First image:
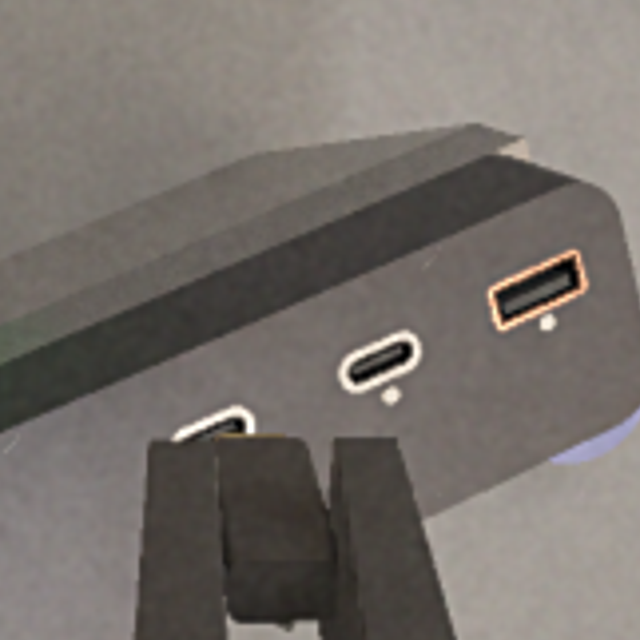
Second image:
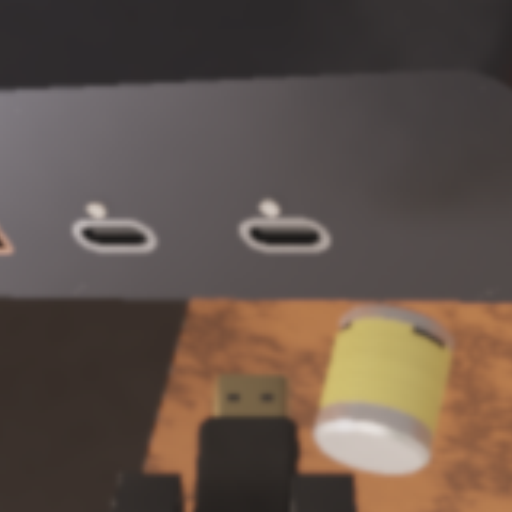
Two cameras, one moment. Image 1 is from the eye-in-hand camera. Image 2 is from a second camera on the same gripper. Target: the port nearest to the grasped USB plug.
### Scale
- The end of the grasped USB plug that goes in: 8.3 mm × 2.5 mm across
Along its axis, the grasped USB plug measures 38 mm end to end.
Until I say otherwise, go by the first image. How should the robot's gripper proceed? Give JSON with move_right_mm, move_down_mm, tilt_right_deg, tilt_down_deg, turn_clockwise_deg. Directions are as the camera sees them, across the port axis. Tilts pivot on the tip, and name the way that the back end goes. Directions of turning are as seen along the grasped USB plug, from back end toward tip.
{"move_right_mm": 1.5, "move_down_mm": 4.8, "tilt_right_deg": 16, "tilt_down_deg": -1, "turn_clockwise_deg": -19}
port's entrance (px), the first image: [211, 437]
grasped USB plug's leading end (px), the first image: [251, 443]
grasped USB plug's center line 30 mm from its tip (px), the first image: [274, 554]
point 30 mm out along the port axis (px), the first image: [309, 529]
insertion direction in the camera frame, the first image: [-0.21, -0.27, 0.94]
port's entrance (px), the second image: [284, 235]
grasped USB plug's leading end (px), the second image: [252, 379]
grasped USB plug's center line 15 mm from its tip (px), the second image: [246, 496]
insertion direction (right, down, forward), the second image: [0.28, -0.83, 0.48]
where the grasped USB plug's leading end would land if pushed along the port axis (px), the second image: [297, 266]
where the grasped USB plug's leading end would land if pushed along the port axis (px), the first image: [201, 398]
